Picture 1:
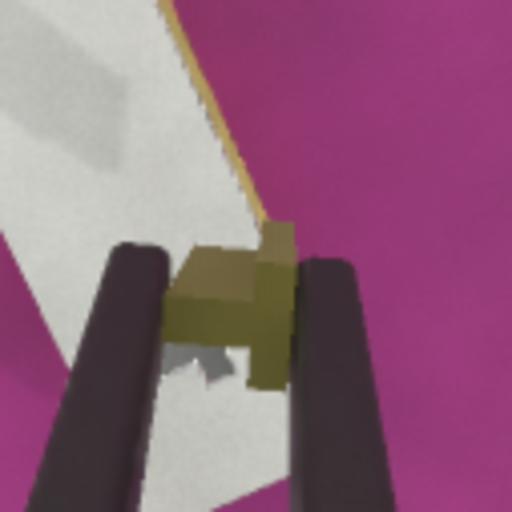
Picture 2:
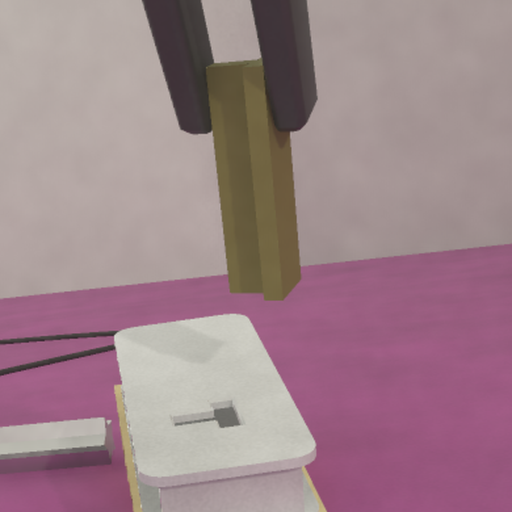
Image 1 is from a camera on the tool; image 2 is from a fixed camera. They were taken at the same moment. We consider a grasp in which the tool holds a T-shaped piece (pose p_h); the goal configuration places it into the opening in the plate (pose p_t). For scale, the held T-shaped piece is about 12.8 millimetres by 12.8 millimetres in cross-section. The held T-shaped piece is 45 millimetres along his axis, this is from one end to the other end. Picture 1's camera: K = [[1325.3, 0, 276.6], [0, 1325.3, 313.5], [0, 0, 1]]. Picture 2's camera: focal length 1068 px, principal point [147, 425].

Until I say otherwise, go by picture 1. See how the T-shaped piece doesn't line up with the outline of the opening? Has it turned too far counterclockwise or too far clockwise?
clockwise
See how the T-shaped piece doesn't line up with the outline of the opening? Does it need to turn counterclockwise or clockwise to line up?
counterclockwise
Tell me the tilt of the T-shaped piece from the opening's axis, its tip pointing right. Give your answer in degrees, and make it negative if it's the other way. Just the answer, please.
1
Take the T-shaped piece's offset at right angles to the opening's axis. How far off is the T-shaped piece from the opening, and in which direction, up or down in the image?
15.5 mm up
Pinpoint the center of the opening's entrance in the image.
[177, 351]
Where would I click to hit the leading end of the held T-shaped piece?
[241, 266]
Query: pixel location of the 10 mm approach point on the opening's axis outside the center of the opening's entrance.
[173, 364]
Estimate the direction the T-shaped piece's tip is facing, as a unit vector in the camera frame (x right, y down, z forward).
[0.00, -0.16, 0.99]
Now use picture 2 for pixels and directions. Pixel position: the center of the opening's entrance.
[205, 414]
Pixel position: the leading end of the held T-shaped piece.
[262, 289]
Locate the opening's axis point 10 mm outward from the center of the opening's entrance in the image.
[200, 370]
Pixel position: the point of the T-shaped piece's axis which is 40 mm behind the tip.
[244, 91]
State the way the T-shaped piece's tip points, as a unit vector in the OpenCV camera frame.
[0.14, 0.90, 0.42]
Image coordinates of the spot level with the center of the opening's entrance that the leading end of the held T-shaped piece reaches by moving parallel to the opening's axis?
[269, 385]
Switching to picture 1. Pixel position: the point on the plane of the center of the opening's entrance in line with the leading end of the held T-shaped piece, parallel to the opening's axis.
[242, 249]
